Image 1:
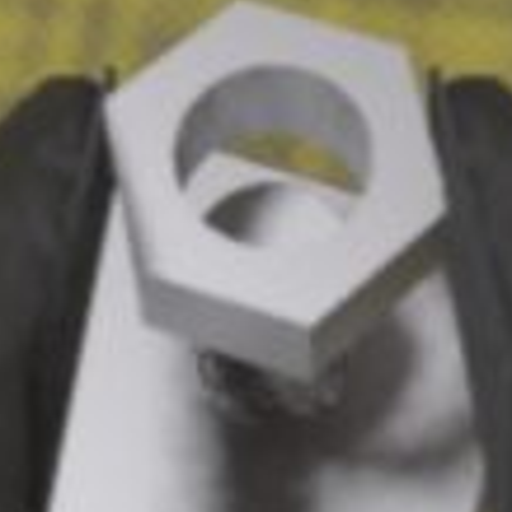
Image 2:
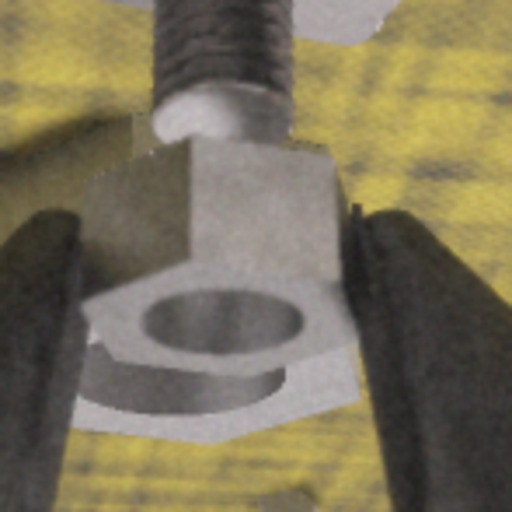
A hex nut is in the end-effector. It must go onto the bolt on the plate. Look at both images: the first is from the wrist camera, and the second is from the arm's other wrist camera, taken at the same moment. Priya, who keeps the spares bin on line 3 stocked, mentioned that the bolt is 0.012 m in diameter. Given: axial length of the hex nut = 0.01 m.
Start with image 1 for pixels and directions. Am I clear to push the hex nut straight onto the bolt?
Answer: Yes. It's lined up and straight, so guide it straight on.
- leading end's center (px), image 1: (273, 219)
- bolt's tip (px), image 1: (272, 257)
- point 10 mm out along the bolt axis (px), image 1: (271, 199)
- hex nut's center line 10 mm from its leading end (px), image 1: (273, 155)
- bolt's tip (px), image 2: (223, 126)
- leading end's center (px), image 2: (221, 199)
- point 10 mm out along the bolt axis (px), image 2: (223, 241)
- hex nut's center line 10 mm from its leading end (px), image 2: (222, 320)
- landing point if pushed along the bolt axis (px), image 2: (221, 127)
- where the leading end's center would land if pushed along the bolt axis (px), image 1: (273, 255)
